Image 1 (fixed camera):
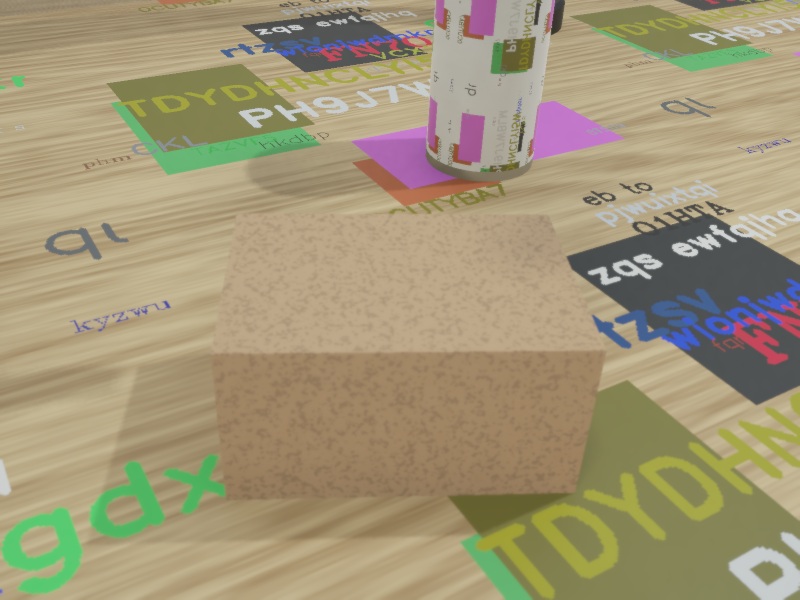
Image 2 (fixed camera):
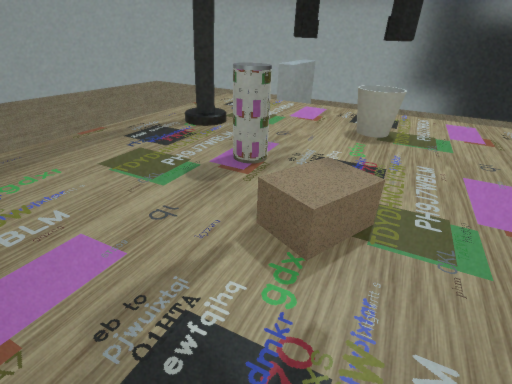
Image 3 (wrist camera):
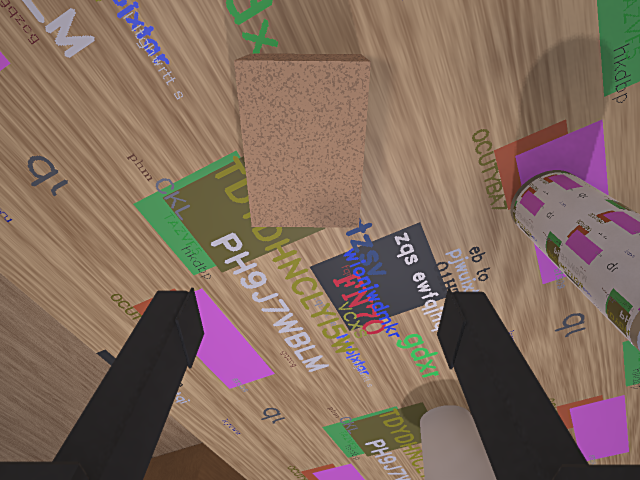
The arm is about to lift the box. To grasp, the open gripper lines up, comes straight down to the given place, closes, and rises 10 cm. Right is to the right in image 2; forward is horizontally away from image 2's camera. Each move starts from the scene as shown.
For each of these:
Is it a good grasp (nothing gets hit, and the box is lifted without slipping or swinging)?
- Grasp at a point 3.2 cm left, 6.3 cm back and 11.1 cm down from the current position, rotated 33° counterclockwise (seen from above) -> No
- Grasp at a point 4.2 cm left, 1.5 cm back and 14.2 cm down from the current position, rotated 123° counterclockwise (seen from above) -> No
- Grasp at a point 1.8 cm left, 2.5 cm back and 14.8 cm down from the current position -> Yes
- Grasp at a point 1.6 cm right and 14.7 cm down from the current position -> Yes
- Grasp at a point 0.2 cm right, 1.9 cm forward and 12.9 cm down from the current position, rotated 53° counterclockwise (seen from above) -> No
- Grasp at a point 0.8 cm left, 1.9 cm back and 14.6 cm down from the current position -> Yes
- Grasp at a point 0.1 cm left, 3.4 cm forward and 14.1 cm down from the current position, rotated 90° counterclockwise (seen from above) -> No
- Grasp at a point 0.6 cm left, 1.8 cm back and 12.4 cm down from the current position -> Yes
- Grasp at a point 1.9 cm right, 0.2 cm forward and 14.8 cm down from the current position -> Yes
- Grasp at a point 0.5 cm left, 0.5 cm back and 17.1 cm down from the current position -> No
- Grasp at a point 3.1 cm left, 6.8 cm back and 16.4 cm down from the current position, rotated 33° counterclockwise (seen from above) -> No
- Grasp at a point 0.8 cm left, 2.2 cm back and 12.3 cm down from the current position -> Yes
